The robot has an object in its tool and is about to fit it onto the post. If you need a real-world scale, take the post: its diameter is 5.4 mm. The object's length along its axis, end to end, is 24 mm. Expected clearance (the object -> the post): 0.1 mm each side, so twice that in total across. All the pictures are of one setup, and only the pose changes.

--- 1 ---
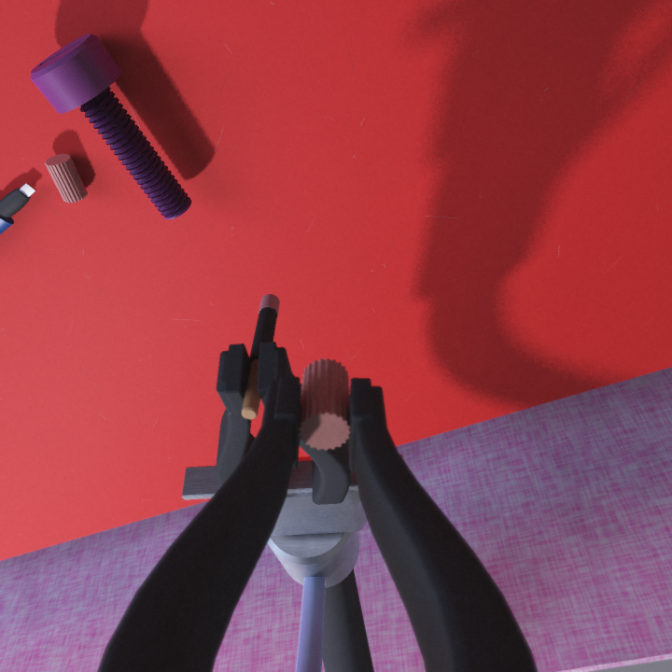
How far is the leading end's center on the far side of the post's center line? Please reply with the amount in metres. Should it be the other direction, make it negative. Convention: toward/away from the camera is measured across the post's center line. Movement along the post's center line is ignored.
-0.0195
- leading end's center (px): (325, 376)
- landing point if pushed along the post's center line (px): (325, 376)

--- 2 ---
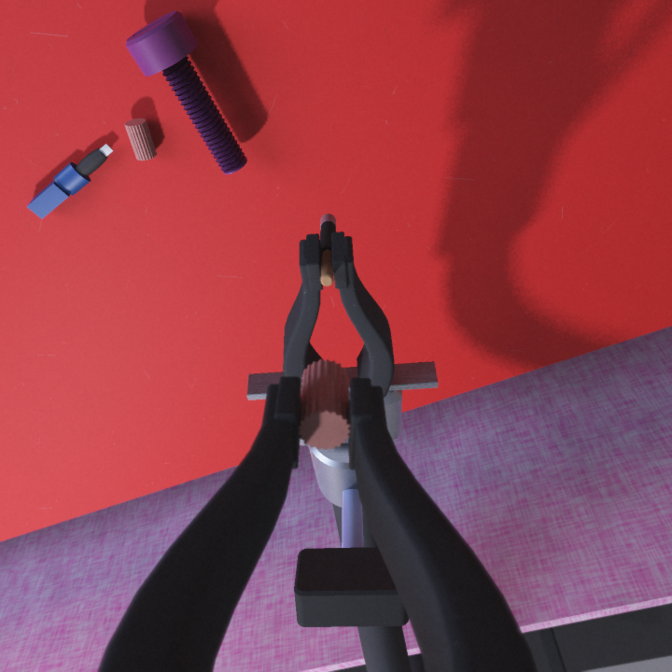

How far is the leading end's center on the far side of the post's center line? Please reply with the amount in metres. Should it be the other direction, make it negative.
0.0000
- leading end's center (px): (325, 378)
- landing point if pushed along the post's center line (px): (327, 281)

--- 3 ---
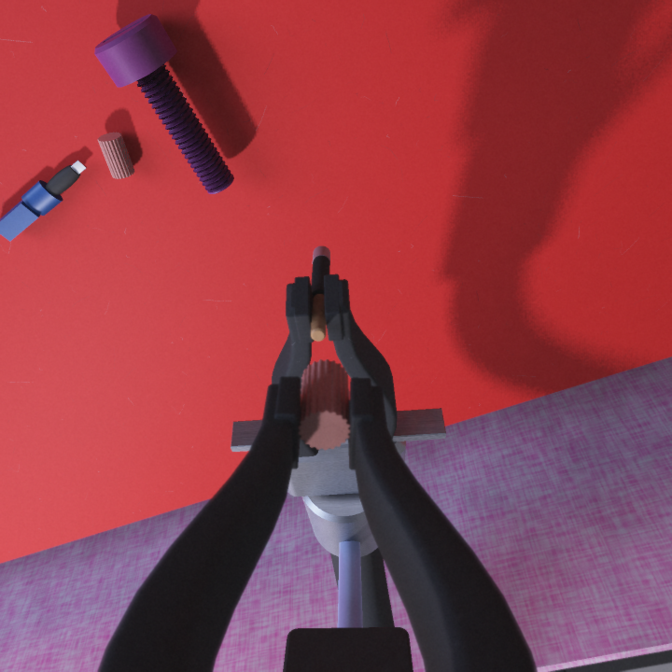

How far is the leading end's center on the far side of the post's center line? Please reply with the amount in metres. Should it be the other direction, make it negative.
-0.0008
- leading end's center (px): (325, 378)
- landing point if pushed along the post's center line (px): (326, 333)
